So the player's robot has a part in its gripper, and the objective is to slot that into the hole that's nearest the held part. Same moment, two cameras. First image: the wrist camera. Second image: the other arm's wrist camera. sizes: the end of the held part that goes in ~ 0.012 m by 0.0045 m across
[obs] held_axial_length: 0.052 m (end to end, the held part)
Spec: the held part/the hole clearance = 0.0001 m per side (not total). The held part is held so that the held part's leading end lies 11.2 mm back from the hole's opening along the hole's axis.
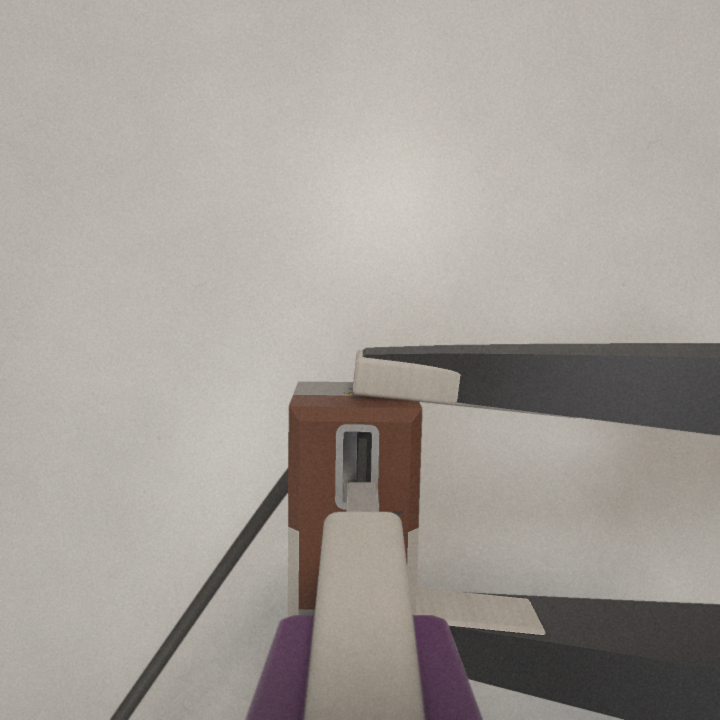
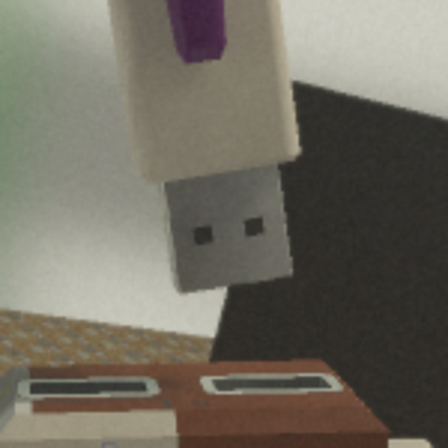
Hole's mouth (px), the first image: (357, 467)
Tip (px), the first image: (362, 517)
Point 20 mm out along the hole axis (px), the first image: (360, 511)
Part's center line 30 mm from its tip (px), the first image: (363, 662)
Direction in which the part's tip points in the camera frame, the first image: [0.00, -0.29, 0.96]
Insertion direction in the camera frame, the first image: [-0.02, -0.14, 0.99]
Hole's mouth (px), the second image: (270, 383)
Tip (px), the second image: (232, 282)
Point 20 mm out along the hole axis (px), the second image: (274, 196)
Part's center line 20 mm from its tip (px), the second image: (205, 90)
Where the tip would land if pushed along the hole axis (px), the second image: (231, 386)
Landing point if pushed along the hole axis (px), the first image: (360, 492)
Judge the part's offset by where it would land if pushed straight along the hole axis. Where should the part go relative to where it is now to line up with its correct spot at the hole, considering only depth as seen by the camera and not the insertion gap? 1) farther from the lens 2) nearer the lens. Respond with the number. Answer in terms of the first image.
2
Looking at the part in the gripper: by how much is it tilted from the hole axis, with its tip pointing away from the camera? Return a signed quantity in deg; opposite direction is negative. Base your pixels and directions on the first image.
-9
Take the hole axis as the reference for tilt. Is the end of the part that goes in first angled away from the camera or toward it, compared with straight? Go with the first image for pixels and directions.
toward
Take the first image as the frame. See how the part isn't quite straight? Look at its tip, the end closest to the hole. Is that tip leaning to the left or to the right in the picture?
Right
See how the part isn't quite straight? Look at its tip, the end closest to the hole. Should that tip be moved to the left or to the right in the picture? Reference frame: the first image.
Left
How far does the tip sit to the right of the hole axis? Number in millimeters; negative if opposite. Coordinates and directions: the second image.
-4.2
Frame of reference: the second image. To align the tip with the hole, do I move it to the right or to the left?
Right
